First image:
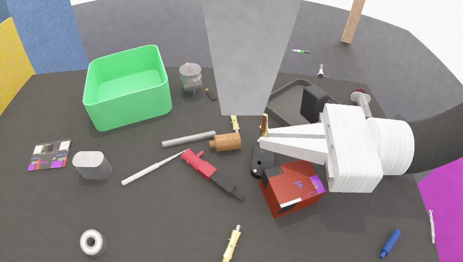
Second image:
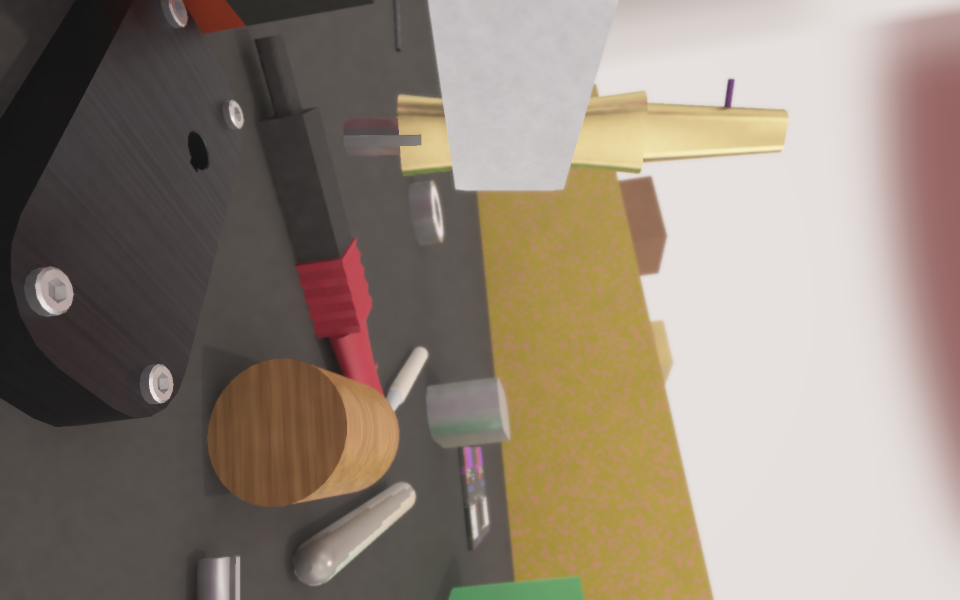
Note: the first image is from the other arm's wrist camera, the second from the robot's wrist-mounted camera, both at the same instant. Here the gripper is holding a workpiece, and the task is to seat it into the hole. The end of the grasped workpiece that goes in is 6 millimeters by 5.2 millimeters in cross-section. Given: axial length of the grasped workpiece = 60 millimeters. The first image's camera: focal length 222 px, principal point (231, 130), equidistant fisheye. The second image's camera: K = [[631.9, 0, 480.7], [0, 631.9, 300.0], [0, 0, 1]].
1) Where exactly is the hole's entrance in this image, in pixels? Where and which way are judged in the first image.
(259, 162)
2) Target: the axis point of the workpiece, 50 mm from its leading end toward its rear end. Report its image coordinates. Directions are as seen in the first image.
(264, 121)
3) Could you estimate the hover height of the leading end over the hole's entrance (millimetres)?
22.6 mm
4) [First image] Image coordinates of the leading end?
(262, 151)
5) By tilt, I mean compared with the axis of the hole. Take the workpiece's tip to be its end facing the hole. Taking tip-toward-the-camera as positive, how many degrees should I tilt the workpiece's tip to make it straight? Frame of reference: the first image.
-3 degrees
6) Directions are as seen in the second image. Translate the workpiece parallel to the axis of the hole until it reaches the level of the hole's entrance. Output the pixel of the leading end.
(196, 161)
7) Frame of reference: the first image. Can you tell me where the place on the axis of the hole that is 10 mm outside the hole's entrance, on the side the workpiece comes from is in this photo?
(260, 158)
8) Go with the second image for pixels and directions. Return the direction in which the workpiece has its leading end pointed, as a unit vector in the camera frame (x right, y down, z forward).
[-1.00, 0.01, 0.03]
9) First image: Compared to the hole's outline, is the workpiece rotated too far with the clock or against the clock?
with
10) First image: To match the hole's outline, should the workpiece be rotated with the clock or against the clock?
against
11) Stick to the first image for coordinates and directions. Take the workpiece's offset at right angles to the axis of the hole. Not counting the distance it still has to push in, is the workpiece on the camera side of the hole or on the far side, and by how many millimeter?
On the far side, 2.2 mm.
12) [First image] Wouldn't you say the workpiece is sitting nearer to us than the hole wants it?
No
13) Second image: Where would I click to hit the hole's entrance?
(199, 150)
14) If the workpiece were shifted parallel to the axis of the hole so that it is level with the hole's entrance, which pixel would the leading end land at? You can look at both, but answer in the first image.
(259, 161)
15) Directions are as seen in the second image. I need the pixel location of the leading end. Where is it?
(347, 136)
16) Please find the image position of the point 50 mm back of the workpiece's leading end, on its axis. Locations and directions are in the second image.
(705, 132)
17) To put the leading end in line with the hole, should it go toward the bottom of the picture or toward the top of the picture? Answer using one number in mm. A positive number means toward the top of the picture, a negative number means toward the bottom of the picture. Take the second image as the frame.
1.4
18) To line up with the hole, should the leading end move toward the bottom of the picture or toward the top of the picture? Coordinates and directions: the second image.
Up
